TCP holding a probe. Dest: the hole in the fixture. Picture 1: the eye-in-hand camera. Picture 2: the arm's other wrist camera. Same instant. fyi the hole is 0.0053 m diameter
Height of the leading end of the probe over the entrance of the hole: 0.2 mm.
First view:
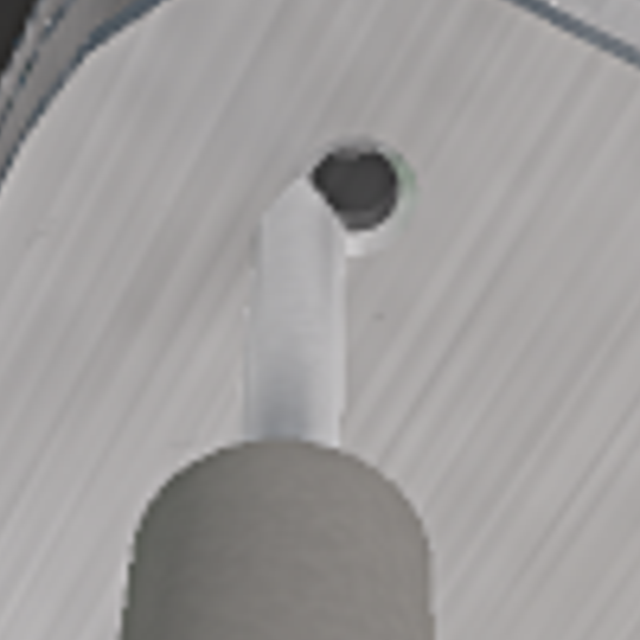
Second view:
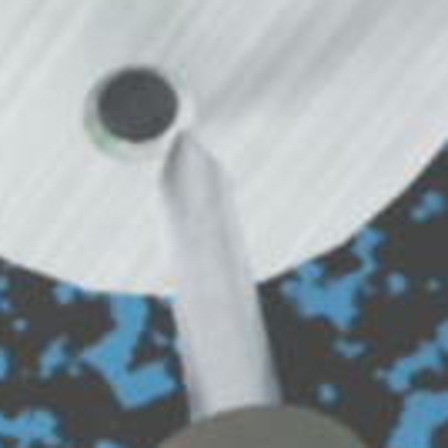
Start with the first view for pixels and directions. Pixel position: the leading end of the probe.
(302, 181)
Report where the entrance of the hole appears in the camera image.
(354, 196)
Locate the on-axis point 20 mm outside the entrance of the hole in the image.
(368, 356)
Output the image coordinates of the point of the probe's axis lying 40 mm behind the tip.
(281, 571)
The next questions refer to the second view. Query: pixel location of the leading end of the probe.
(182, 133)
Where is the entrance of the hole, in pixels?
(138, 114)
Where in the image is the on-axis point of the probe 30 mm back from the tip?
(234, 399)
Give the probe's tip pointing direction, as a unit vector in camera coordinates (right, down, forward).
[-0.04, -0.64, 0.77]
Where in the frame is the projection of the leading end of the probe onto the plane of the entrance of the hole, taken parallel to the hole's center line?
(181, 131)
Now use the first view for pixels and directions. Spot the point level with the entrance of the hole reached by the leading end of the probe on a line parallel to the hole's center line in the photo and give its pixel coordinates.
(302, 180)
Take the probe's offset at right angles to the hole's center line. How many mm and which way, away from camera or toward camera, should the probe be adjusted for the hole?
1.2 mm away from the camera.
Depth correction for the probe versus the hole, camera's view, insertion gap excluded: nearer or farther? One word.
farther
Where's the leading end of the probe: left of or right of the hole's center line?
left
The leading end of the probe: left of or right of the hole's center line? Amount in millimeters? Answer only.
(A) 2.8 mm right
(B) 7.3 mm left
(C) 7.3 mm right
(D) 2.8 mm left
D
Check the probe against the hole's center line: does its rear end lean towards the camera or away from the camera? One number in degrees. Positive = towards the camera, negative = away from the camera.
-2
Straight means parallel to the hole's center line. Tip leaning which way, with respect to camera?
Toward the camera.
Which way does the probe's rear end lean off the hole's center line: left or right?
left
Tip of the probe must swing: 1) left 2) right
1
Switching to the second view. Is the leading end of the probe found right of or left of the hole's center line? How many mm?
right, 2.7 mm
